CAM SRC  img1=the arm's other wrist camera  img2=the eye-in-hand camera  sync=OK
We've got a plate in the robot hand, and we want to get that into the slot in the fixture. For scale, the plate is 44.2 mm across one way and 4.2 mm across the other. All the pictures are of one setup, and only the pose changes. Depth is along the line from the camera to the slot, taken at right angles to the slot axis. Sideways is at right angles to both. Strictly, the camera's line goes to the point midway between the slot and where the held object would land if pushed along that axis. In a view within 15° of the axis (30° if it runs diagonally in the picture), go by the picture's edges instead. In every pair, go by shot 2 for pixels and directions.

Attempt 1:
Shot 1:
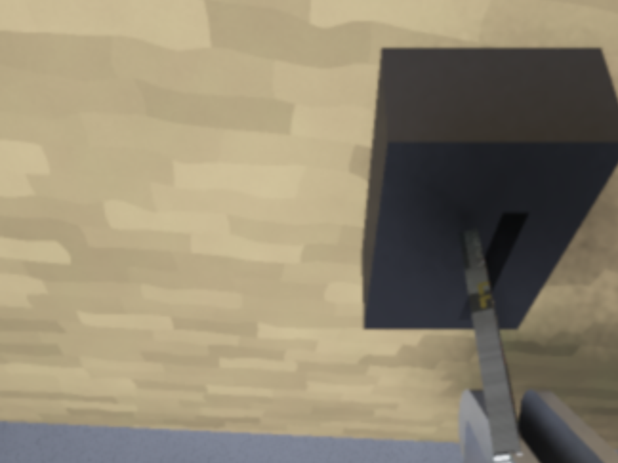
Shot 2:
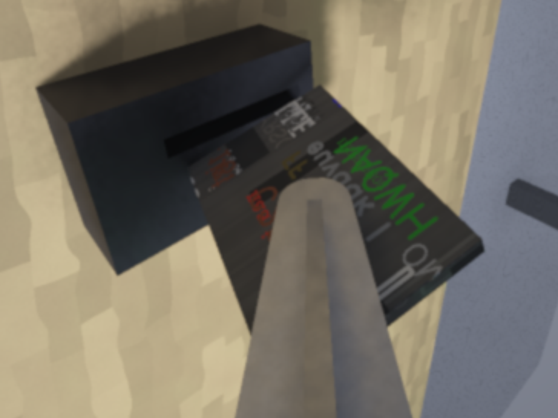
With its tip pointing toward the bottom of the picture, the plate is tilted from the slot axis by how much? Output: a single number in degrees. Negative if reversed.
-14.6

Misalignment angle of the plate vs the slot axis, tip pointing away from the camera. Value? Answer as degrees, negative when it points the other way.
8.2

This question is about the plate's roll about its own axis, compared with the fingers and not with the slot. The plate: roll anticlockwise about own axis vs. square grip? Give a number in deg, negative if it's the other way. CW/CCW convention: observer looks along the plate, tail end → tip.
21.2

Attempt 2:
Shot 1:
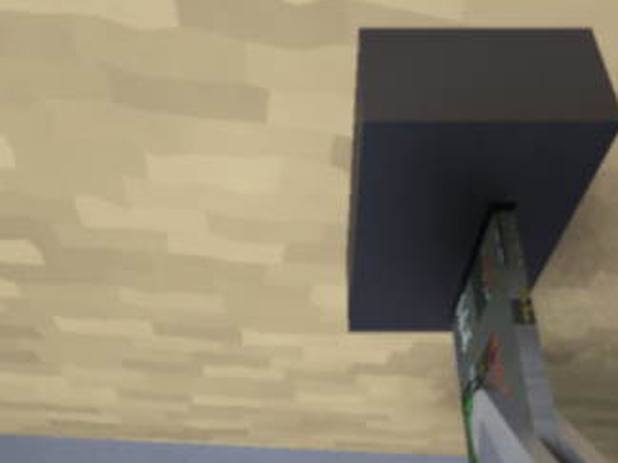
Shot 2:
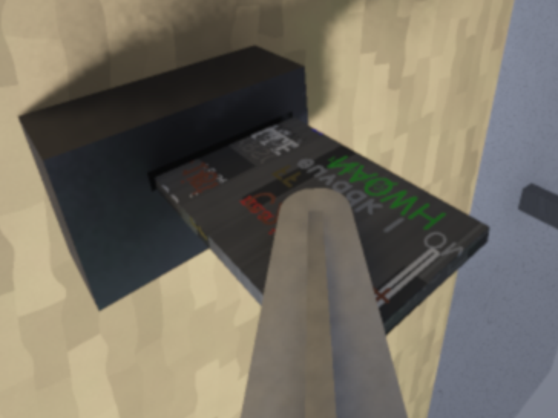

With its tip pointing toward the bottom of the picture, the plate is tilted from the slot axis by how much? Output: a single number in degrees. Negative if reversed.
0.0

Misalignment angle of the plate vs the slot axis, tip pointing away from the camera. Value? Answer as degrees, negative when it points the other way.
0.0

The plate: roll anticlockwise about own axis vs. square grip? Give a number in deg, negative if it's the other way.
0.0

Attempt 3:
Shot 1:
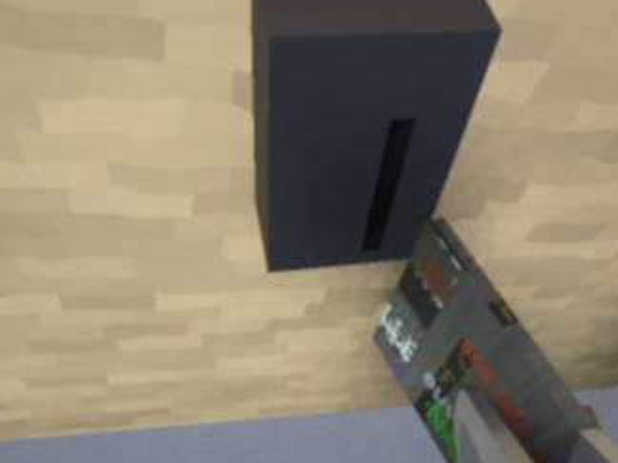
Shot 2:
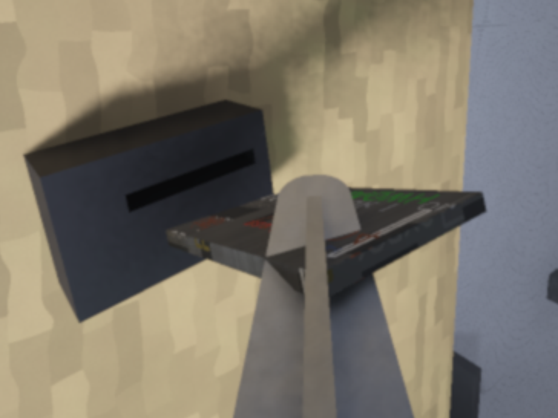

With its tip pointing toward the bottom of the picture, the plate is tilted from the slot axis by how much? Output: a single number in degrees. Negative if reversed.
10.5

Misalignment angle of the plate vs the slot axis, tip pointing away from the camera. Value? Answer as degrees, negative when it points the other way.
11.5

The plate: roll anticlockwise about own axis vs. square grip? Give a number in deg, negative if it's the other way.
-11.7

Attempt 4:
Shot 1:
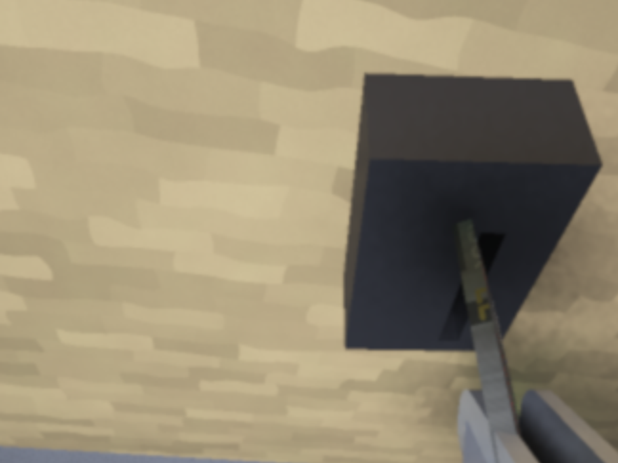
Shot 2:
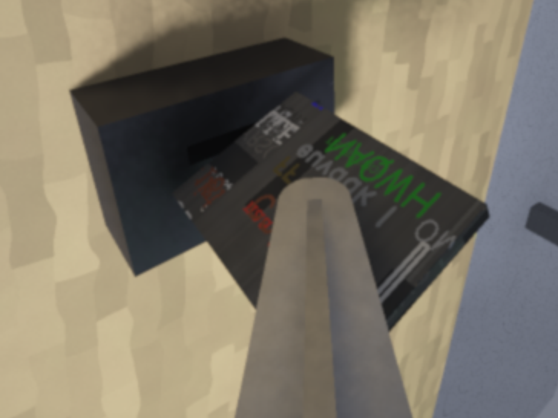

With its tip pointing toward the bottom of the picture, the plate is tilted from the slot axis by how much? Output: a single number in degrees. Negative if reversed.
-2.1

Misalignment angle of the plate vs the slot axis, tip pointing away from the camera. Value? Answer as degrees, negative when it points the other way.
2.0

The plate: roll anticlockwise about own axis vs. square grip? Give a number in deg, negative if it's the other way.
22.6
